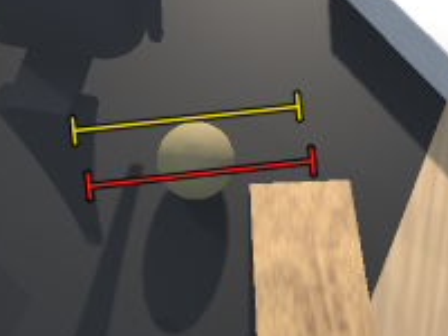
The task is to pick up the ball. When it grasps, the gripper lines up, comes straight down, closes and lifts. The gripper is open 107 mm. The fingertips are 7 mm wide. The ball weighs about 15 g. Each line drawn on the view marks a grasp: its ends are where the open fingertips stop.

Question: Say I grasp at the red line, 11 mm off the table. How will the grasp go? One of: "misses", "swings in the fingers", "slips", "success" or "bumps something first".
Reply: success
